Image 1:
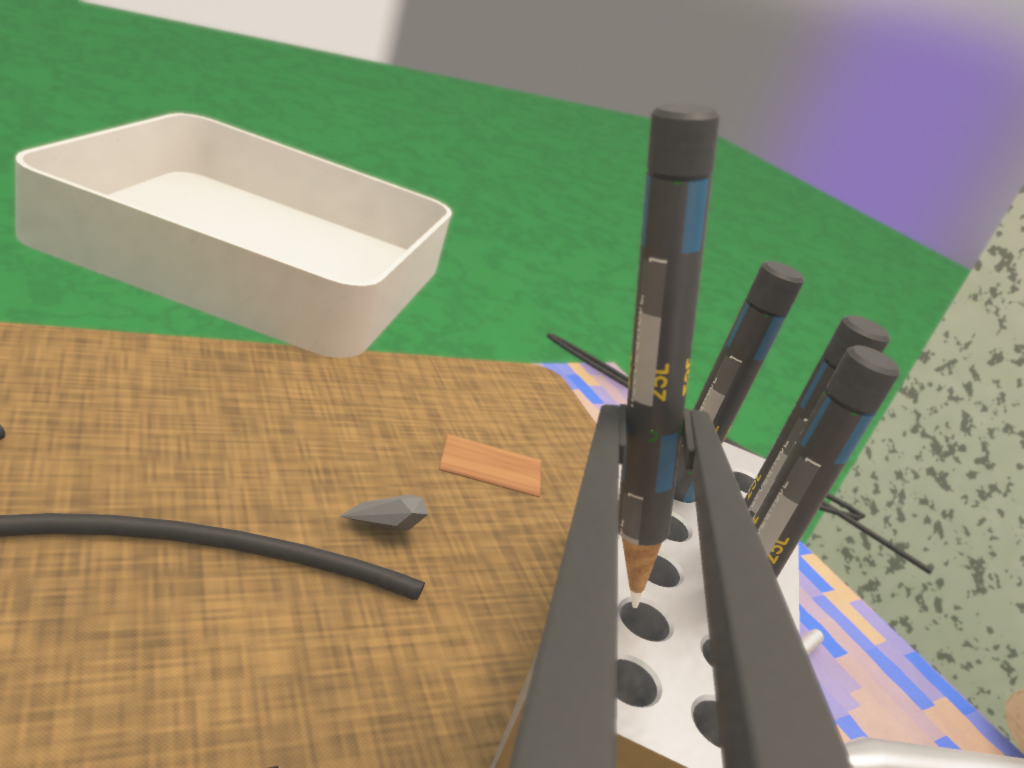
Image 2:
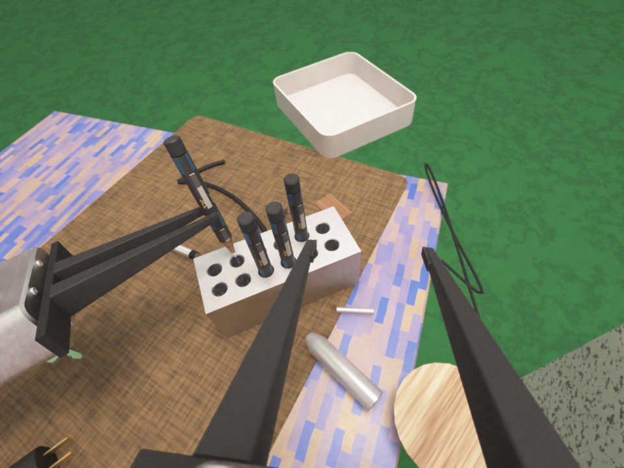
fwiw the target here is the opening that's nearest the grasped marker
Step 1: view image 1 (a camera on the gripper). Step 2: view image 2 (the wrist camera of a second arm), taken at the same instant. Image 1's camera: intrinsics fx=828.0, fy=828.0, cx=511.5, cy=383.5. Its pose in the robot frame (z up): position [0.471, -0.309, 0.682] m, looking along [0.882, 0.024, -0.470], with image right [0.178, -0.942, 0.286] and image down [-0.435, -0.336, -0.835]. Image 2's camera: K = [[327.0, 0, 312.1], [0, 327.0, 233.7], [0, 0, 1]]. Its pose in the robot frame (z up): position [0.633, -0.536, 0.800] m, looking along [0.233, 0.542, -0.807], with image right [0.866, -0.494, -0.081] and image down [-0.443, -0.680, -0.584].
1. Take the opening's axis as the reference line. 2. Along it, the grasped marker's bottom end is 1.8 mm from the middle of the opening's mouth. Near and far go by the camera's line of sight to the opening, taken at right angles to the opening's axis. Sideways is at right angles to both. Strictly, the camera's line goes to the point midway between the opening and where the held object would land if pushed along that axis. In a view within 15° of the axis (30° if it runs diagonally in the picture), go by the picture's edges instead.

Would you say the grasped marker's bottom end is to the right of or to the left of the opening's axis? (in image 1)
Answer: left

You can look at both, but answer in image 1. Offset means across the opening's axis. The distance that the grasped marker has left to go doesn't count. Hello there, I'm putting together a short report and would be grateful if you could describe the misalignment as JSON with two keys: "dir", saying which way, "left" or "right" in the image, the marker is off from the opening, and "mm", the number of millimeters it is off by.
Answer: {"dir": "left", "mm": 4}

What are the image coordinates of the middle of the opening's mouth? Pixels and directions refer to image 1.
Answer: (646, 618)

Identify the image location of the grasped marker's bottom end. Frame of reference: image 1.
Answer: (634, 606)

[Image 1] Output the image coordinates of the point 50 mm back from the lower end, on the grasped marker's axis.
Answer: (652, 432)

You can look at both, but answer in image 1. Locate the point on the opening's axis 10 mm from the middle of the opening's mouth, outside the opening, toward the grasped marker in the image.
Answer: (661, 589)

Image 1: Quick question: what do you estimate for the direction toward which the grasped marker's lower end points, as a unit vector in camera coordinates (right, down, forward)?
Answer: [-0.01, 0.89, 0.46]

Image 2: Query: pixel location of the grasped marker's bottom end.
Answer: (235, 256)

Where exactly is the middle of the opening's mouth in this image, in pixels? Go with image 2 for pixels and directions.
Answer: (237, 260)

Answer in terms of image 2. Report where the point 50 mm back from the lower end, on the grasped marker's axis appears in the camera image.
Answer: (212, 214)

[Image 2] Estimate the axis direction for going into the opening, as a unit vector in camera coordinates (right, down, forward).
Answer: [0.08, 0.58, 0.81]

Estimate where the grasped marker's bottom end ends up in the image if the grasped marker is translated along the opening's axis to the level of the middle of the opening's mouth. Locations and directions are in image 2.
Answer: (236, 257)

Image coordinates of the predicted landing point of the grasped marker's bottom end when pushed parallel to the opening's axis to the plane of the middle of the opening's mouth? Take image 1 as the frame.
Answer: (632, 611)
